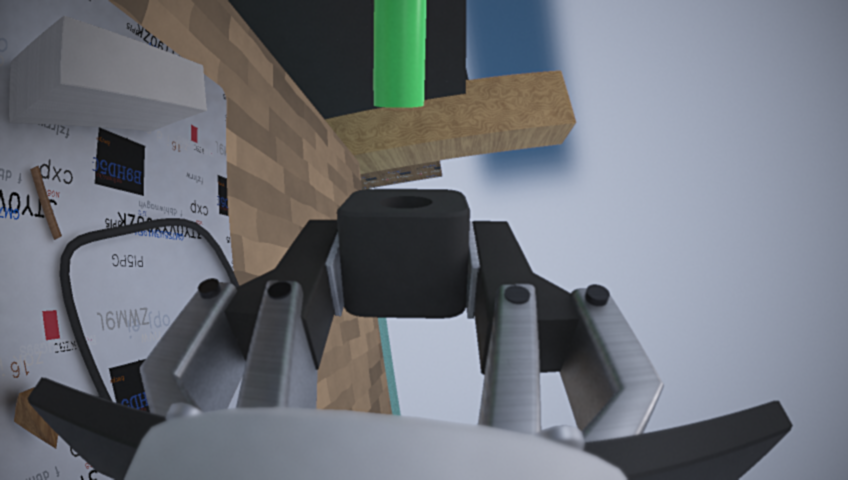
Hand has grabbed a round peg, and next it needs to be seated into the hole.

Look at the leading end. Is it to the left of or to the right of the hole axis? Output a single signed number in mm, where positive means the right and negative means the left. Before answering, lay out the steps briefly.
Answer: Leading end at [398, 104], hole at [406, 201]
Gap along the axis ≈ 21.0 mm
Pushed straight in, it lands at [399, 193]
Its miss has a component of 6.5 px to the left
Scale that way ≈ 4.41 px/mm
Offset = 6.5 / 4.41 = 1.5 mm
Answer: -1.5
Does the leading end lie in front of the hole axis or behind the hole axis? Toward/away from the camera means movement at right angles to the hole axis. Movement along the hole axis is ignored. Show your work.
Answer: Leading end at [398, 104], hole at [406, 201]
Gap along the axis ≈ 21.0 mm
Pushed straight in, it lands at [399, 193]
Its miss has a component of 7.9 px away from the viewer
Scale that way ≈ 1.0 px/mm
Offset = 7.9 / 1.0 = 7.9 mm
Answer: behind
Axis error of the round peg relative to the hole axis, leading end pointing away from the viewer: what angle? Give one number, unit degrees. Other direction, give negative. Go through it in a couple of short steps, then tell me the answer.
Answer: If it were straight, the round peg would be seen about 90° from end-on
It's seen about 84° from end-on
Its rear end leans 90 - 84 = 6° toward the viewer, so its leading end points away from the viewer
Answer: 6
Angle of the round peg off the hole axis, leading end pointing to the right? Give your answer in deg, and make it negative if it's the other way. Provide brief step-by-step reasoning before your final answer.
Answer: Leading end at [398, 104]
20 mm back along its center line: [399, 18]
If it were straight, that would be at [398, 19]
The difference has a component of 1.2 px to the right
At about 4.5 px/mm, that's 1.2 / 4.5 = 0.3 mm
Its rear end leans asin(0.3 / 20) = 1° that way, so its leading end points to the left
Answer: -1
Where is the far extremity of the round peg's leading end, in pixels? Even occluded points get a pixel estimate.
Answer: [398, 102]
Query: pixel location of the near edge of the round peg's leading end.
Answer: [398, 107]
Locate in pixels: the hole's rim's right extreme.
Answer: [432, 201]
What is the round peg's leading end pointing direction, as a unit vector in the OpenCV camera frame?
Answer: [-0.02, 0.90, 0.44]
